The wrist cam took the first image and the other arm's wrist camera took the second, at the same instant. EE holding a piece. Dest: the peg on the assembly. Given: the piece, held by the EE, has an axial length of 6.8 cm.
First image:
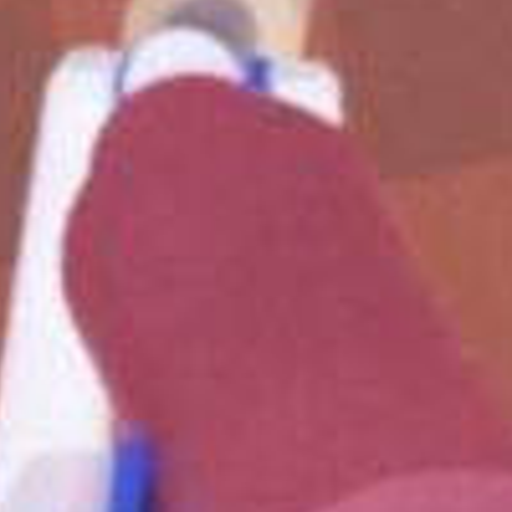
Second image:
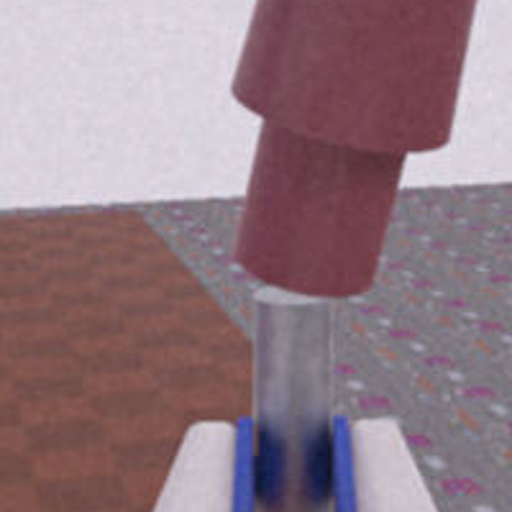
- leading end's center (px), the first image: [188, 169]
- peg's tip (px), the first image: [182, 88]
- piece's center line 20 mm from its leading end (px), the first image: [239, 279]
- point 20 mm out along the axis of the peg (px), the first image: [161, 125]
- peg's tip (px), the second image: [292, 294]
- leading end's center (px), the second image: [303, 266]
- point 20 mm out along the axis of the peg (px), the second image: [291, 91]
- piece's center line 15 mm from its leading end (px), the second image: [339, 117]
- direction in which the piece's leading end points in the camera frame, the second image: [-0.22, 0.93, 0.30]
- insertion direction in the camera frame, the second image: [0.00, 0.99, 0.12]
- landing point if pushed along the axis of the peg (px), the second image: [303, 307]
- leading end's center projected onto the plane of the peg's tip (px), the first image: [192, 160]
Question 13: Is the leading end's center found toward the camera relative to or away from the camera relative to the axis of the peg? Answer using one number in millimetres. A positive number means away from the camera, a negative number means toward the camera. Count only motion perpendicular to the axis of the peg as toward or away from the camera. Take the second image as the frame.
-4.9
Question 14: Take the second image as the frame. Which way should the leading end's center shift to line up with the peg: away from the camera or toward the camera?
away
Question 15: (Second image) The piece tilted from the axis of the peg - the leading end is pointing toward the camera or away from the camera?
away
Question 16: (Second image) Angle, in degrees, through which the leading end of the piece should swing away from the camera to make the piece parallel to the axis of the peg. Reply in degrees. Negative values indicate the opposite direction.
-11
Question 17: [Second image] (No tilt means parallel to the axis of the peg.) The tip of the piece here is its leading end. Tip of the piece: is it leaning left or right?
Left.
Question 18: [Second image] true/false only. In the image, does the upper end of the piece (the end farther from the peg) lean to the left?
false
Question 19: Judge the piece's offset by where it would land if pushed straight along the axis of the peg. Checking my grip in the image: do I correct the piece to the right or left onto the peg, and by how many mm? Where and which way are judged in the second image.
Left, 1.0 mm
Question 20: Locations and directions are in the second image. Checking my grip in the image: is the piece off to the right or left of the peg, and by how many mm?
Right, 1.0 mm
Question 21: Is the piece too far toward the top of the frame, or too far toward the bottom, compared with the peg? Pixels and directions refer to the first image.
Too far toward the bottom
